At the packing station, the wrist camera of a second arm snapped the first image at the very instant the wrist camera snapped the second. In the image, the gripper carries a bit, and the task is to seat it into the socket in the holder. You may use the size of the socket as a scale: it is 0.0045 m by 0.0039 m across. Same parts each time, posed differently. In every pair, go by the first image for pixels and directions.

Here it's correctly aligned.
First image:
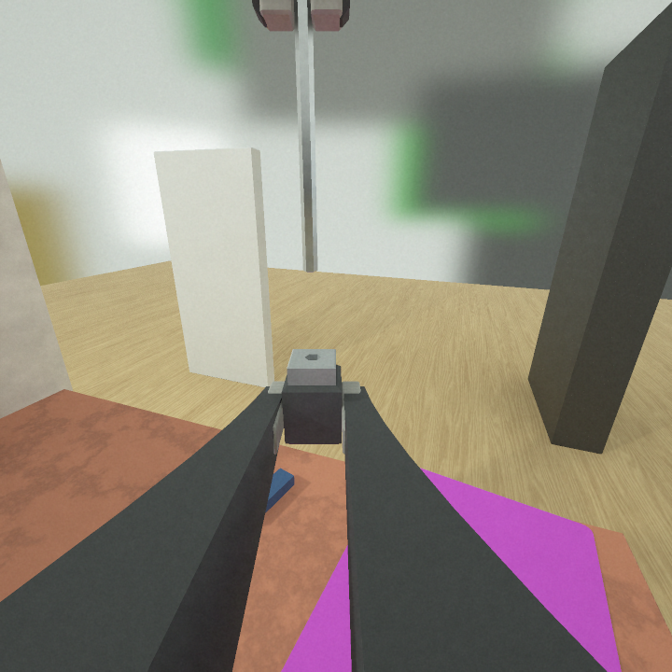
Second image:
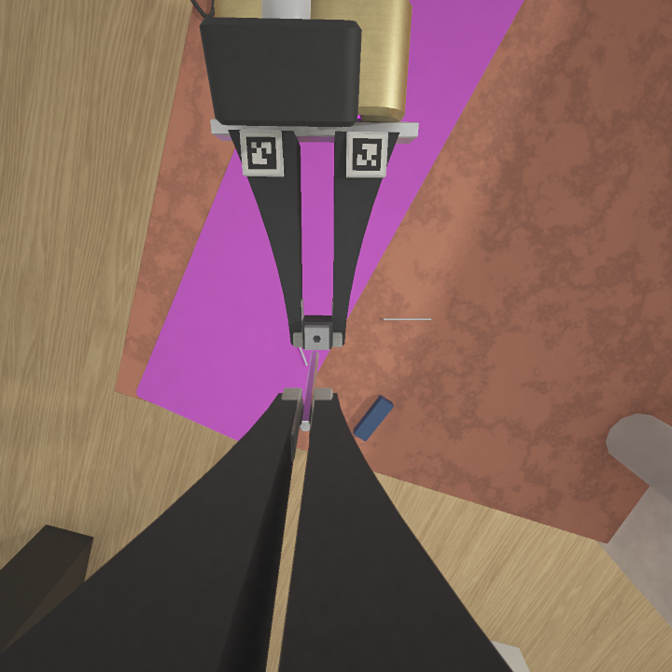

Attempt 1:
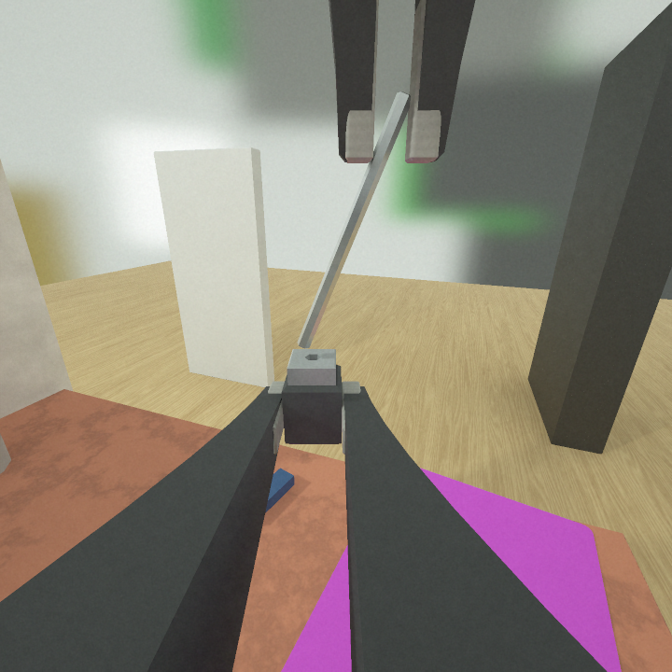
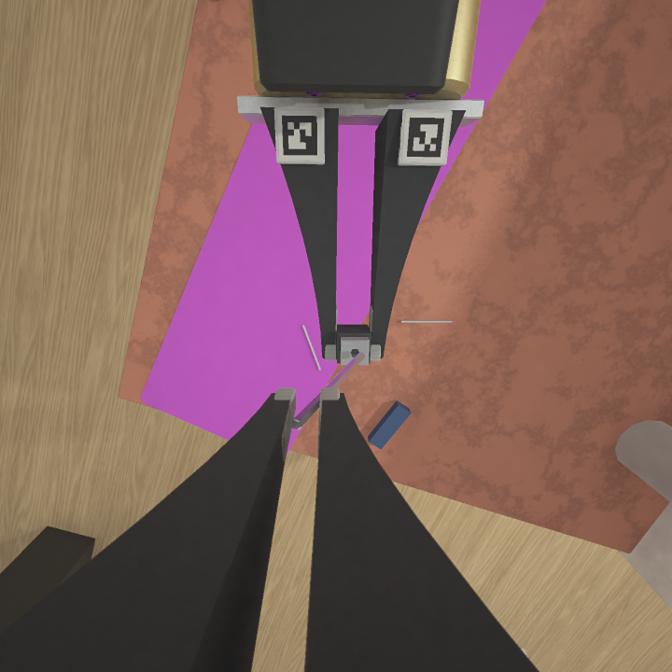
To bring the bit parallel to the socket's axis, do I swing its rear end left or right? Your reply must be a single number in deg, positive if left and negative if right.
+22
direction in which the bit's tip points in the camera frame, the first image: [-0.38, 0.86, 0.34]
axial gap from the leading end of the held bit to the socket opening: 3 mm

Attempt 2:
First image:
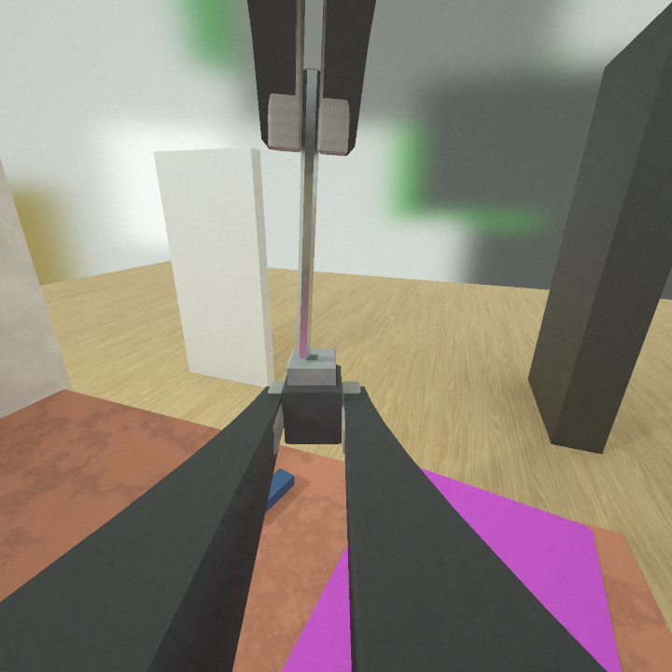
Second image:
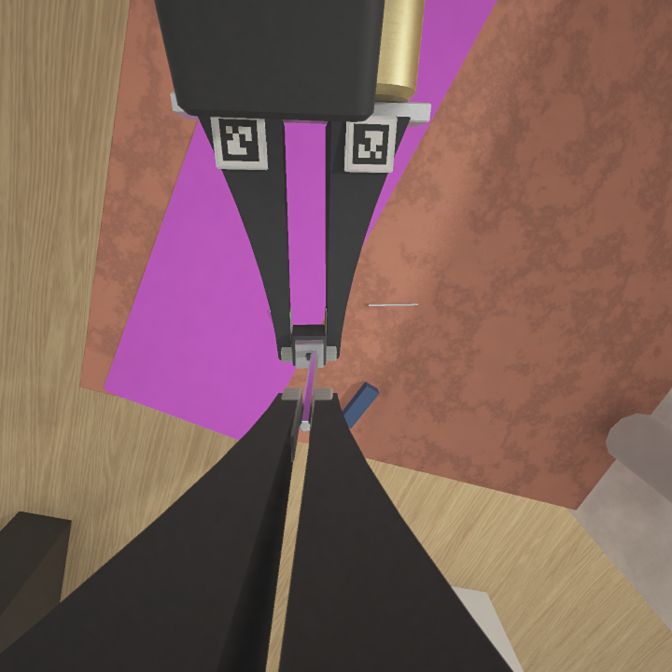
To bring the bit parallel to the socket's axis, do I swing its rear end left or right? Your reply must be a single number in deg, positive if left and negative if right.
+4
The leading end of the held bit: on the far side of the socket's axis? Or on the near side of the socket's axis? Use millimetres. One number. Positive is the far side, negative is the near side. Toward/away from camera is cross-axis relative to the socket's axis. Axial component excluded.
-2
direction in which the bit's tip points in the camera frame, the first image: [-0.07, 0.89, 0.45]
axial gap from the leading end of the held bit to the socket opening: 1 mm
